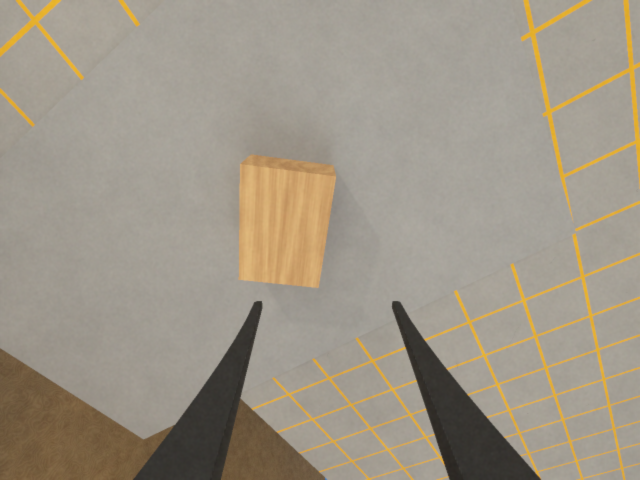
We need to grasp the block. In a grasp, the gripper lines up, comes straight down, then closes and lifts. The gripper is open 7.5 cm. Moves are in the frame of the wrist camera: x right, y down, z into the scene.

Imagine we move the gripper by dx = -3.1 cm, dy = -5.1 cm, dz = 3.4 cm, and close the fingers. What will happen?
It's held firmly, and lifts cleanly.

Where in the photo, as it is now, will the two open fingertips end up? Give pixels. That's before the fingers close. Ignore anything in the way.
(226, 219) and (334, 219)

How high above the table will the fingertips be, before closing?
1.3 cm

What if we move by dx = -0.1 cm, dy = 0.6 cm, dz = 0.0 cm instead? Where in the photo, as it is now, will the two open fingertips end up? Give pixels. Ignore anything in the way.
(261, 314) and (390, 313)

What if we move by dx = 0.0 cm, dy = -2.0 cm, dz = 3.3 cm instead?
(271, 263) and (380, 263)

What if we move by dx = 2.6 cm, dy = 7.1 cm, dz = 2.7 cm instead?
(309, 402) and (421, 401)

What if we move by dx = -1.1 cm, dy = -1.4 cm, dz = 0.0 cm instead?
(243, 279) and (373, 279)

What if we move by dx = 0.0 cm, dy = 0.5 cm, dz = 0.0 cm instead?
(262, 313) and (392, 313)

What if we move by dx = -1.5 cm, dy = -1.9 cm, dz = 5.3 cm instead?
(256, 263) and (355, 263)

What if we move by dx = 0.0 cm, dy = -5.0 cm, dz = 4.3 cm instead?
(274, 222) and (377, 222)
